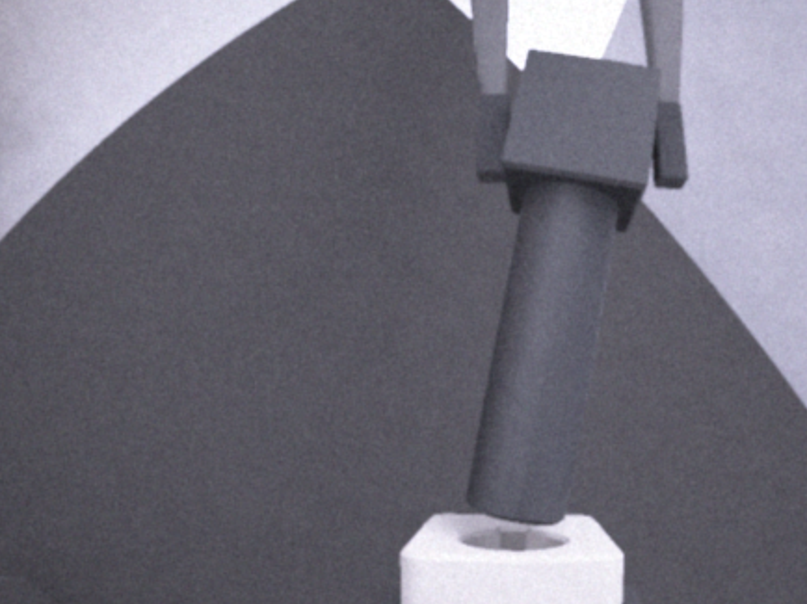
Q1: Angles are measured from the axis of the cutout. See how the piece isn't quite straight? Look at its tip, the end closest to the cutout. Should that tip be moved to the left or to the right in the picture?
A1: Right

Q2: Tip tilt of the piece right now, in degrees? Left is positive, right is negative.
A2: +9.9°
